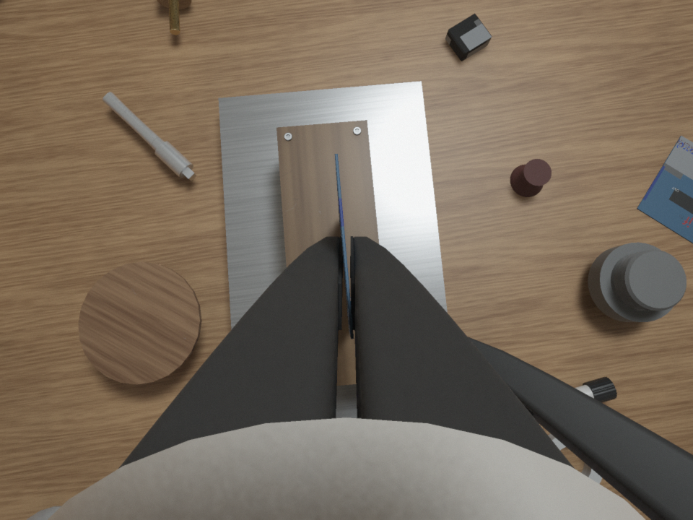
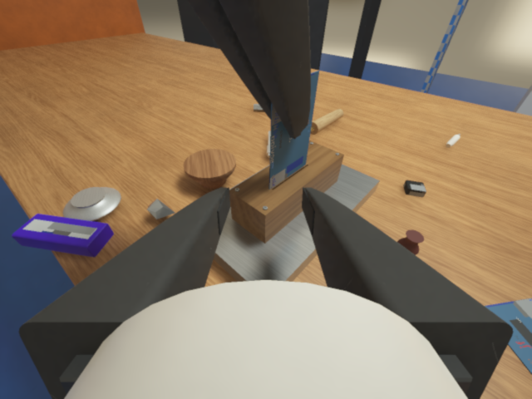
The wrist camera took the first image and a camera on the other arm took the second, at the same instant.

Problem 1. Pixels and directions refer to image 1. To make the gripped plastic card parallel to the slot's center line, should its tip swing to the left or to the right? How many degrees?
0.0 deg

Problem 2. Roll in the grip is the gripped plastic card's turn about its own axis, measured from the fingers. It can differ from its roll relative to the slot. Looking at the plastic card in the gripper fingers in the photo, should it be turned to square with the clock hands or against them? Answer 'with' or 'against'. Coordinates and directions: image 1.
with

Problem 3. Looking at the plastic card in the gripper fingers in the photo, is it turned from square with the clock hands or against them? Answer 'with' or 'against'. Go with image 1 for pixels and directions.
against

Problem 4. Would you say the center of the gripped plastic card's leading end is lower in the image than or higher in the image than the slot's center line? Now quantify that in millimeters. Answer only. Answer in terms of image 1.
Lower, 4 mm

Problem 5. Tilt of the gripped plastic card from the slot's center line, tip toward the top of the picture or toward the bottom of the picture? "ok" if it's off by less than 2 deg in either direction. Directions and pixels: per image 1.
ok

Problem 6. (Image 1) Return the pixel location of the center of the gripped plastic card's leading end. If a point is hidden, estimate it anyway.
[345, 273]

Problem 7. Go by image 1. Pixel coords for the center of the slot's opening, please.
[344, 265]

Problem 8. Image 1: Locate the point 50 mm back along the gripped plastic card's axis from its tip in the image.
[344, 259]

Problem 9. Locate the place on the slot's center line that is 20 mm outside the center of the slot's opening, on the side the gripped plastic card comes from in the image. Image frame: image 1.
[344, 260]

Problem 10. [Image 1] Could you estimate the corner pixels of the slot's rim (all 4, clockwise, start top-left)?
[338, 211], [341, 210], [351, 321], [348, 321]

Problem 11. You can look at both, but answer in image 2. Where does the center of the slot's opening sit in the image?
[291, 176]

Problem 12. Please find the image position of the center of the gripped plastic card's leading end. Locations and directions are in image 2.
[288, 176]

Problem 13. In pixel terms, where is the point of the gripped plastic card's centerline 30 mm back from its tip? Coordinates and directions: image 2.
[291, 148]

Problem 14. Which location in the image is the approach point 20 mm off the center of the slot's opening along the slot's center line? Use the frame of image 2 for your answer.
[293, 158]

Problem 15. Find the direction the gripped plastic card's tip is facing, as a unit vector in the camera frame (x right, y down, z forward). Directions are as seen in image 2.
[-0.01, 0.74, 0.67]

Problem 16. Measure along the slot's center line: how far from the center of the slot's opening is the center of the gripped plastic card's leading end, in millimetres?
2 mm

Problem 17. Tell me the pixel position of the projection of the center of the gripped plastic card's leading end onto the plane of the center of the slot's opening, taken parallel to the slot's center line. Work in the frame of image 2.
[288, 178]

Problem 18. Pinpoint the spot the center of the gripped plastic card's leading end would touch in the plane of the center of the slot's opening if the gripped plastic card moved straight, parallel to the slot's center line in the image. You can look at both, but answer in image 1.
[345, 273]
